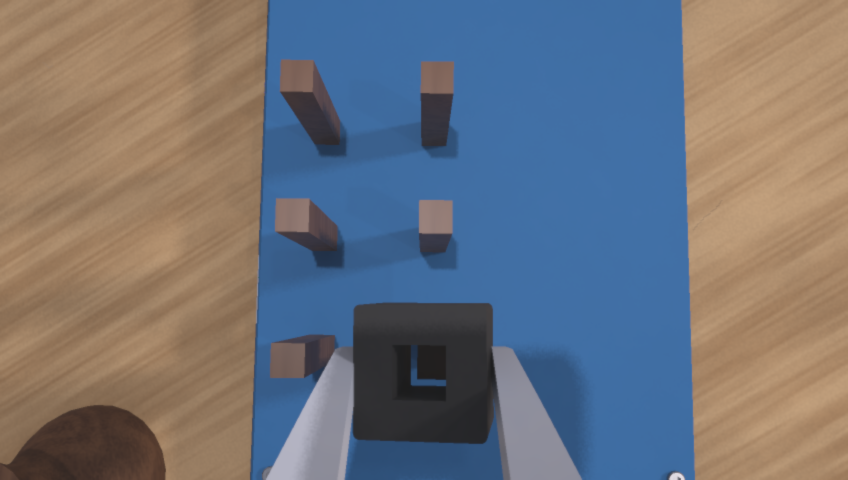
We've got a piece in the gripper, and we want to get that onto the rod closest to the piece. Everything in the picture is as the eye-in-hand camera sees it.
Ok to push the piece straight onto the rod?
No. Tilt the piece's rear end 9° to the right, pivoting on its leading end. Then guide it straight on.
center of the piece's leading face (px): [434, 361]
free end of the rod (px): [434, 362]
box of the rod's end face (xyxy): [416, 344, 451, 379]
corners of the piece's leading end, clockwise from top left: [377, 302], [492, 302], [494, 423], [377, 419]
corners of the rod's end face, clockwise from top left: [417, 344], [451, 345], [451, 379], [416, 379]
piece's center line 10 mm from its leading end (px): [426, 367]
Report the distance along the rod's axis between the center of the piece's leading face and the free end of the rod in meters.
Unclear from nearly end-on: probably 0.0000 to 0.0140 m. A side view would settle it.
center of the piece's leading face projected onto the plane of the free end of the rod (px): [434, 360]
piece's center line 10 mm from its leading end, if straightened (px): [435, 365]
